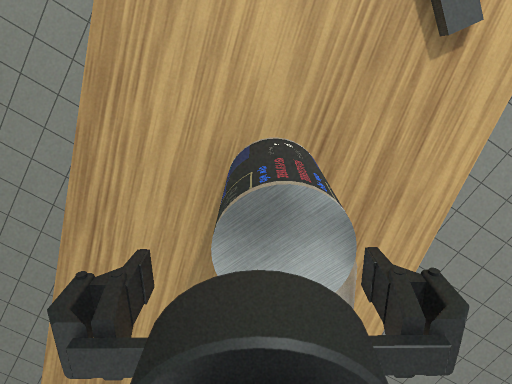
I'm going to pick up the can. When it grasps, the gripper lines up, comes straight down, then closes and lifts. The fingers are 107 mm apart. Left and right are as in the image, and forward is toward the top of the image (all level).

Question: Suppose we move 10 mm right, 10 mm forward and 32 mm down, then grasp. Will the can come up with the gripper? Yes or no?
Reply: Yes
